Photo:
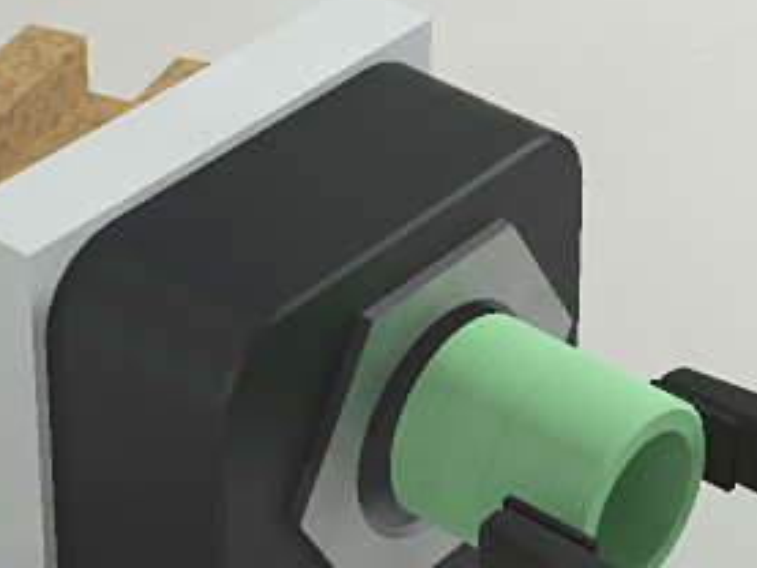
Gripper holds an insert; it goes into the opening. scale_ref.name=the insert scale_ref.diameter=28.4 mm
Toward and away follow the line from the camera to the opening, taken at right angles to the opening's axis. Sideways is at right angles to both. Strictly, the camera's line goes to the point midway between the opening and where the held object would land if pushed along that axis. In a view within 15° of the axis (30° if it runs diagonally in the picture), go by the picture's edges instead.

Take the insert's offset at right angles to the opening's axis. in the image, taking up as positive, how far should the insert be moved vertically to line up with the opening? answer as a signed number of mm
-1.6 mm
